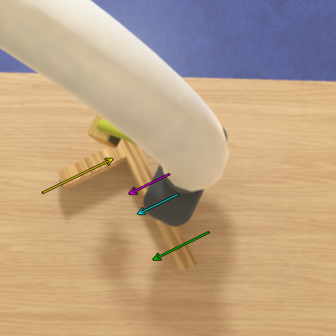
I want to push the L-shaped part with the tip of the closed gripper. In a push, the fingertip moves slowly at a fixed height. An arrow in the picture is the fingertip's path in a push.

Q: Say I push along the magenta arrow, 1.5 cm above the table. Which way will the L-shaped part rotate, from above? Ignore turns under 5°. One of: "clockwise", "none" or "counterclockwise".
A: none
